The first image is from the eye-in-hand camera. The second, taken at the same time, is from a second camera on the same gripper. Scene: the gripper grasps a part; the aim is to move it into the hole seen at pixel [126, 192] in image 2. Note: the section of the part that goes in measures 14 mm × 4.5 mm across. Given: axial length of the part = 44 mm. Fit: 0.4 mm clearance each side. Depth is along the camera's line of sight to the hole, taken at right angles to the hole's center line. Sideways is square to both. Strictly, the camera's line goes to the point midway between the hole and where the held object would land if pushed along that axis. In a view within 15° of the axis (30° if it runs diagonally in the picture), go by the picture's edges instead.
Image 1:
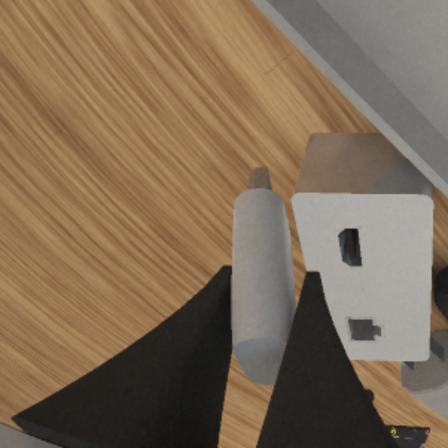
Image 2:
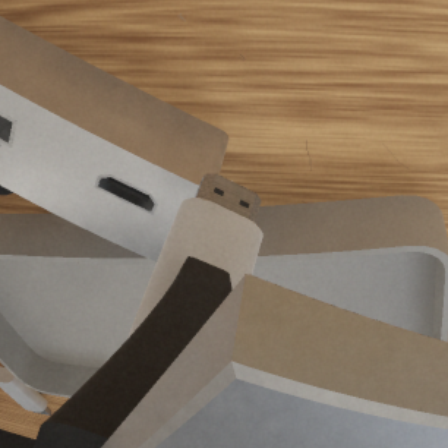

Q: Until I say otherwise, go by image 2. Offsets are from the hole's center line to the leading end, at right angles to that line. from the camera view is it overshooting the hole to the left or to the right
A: to the right
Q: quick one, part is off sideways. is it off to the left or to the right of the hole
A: to the right
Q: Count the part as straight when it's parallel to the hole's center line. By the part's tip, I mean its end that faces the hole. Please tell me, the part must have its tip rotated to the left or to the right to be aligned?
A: To the left.
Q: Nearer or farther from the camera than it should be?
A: nearer
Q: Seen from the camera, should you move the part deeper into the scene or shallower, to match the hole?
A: Deeper
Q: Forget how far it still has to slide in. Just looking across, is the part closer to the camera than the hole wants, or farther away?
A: closer
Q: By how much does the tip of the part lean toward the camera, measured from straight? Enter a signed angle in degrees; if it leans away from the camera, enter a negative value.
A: 13.1°
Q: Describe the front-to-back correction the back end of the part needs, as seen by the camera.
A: Leaning toward the camera
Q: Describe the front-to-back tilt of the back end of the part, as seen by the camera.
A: Leaning away from the camera
